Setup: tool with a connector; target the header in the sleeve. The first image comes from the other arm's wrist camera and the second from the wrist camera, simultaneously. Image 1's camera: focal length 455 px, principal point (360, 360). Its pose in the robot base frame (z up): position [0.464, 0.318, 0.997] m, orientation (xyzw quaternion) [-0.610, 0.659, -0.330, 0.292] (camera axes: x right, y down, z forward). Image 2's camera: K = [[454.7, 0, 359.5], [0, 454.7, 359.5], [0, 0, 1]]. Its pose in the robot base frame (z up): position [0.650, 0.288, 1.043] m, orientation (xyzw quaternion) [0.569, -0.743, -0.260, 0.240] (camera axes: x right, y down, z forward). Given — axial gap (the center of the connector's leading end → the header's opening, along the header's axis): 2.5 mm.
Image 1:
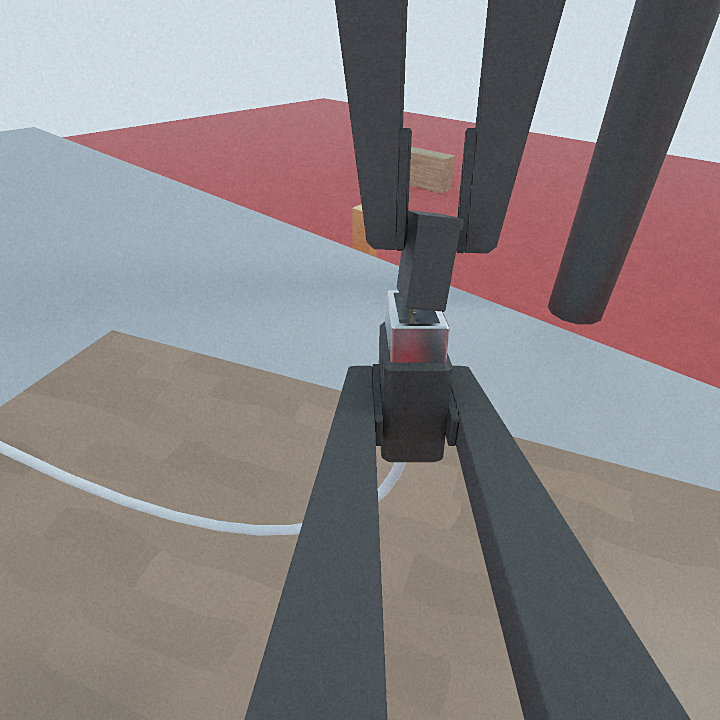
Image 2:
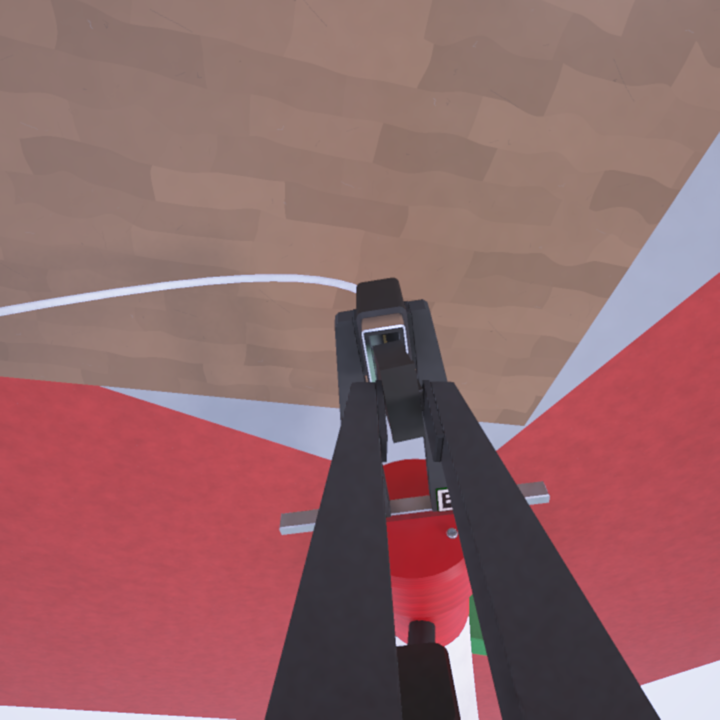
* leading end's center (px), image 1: (418, 299)
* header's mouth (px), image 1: (414, 306)
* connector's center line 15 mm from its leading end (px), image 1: (428, 233)
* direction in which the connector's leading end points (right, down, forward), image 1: [-0.11, 0.93, 0.35]
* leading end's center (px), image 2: (391, 374)
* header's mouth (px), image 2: (388, 364)
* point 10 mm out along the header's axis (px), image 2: (390, 383)
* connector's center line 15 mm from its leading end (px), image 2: (400, 397)
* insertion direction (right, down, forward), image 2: [-0.01, -0.51, 0.86]
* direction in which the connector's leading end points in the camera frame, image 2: [-0.10, -0.39, 0.91]
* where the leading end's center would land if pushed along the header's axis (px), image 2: (390, 369)
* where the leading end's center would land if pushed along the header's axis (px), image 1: (417, 309)

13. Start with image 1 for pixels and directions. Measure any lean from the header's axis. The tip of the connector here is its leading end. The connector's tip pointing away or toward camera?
toward

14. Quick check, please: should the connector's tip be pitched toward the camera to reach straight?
No

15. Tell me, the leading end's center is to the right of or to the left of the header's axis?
right

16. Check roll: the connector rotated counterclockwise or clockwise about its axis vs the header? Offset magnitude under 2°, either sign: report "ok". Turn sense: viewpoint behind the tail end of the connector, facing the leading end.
ok

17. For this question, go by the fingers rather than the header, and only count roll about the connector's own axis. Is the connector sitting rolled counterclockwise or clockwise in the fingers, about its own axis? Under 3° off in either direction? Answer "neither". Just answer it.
counterclockwise

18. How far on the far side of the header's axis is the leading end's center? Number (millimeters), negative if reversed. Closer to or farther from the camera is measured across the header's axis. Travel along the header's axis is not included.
-2

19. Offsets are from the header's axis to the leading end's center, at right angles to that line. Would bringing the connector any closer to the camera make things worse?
Yes

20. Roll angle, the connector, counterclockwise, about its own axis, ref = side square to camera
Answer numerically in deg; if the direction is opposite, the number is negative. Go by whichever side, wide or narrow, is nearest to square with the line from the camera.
10
